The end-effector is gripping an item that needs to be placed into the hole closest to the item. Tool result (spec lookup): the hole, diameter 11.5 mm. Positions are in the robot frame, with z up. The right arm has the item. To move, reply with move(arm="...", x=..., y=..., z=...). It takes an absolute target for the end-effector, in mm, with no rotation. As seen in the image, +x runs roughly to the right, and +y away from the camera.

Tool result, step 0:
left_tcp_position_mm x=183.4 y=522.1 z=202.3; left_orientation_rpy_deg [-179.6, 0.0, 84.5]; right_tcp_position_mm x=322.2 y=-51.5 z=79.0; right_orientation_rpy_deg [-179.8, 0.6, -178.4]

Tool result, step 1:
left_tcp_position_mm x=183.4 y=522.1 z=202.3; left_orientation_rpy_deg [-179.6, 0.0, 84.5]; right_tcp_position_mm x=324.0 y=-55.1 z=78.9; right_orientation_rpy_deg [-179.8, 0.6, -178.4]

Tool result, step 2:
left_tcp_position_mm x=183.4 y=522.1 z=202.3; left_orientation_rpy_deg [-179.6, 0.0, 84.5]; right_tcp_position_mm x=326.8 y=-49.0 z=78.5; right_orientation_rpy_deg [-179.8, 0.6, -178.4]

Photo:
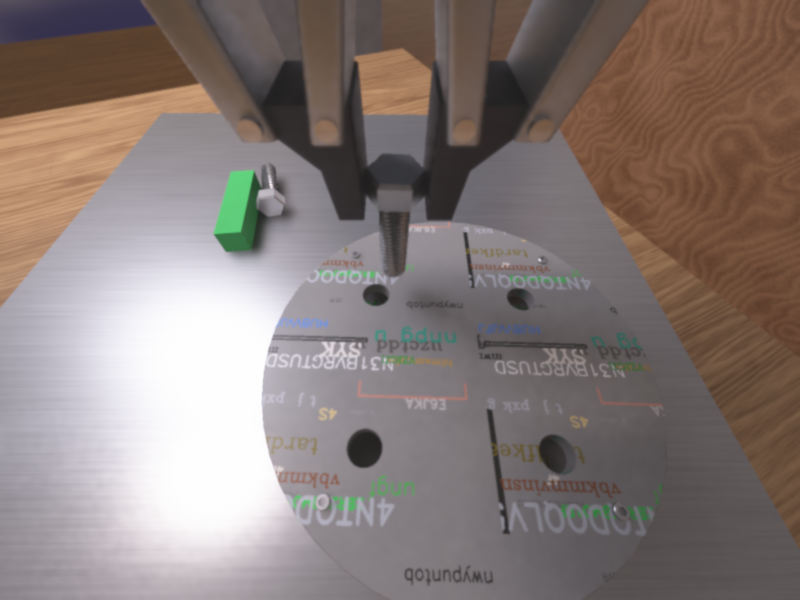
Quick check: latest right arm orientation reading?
[-179.8, 0.6, -178.4]
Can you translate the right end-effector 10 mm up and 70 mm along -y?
move(arm="right", x=326.8, y=-119.0, z=88.5)
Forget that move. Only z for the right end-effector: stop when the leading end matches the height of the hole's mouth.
move(arm="right", x=326.8, y=-49.0, z=64.0)
